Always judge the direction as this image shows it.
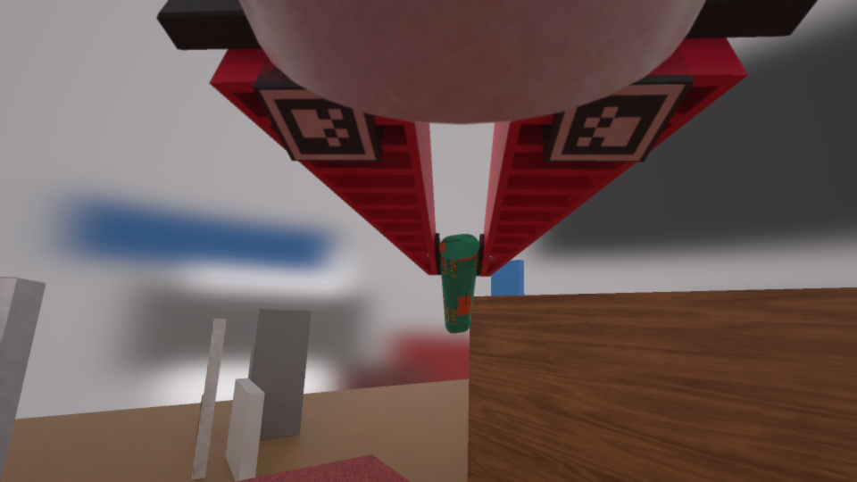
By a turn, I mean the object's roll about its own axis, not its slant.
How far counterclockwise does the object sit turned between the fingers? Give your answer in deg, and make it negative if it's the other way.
11
